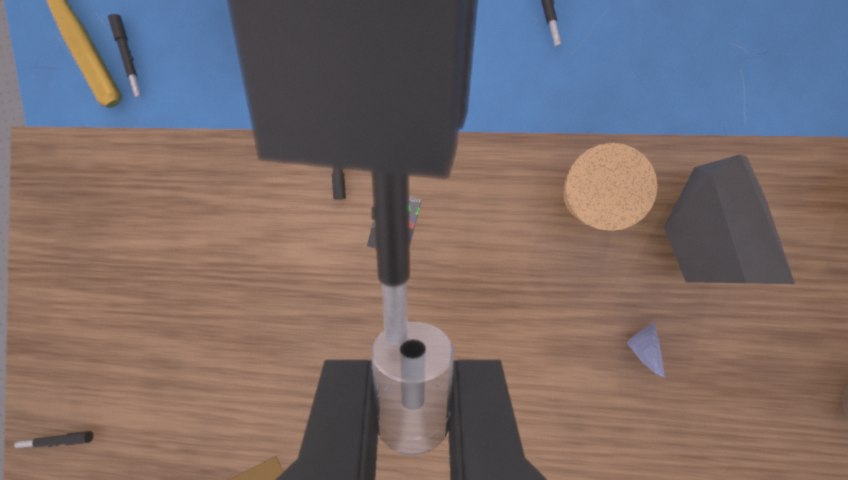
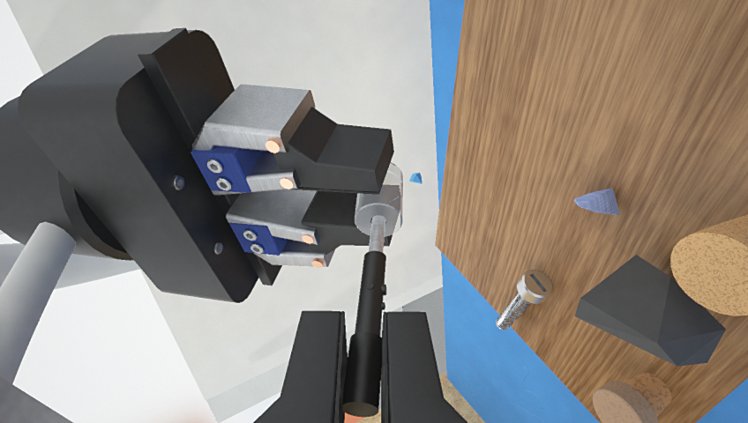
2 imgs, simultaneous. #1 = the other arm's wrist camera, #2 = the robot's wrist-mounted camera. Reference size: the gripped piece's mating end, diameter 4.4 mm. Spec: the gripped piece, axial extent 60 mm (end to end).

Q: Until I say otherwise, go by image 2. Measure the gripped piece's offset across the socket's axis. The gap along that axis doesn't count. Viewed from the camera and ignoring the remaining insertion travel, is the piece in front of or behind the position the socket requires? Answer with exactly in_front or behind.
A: in_front
